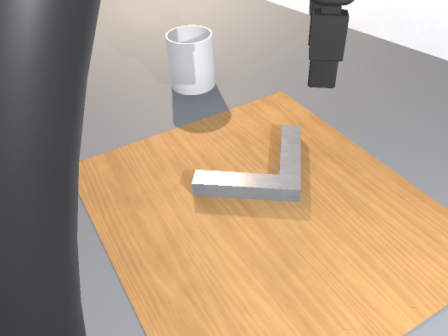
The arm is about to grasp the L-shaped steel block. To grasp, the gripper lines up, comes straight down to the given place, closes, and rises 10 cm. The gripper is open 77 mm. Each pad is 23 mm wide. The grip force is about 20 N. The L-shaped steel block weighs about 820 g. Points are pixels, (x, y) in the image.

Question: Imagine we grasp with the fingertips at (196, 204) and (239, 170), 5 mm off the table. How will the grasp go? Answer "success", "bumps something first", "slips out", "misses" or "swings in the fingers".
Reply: swings in the fingers
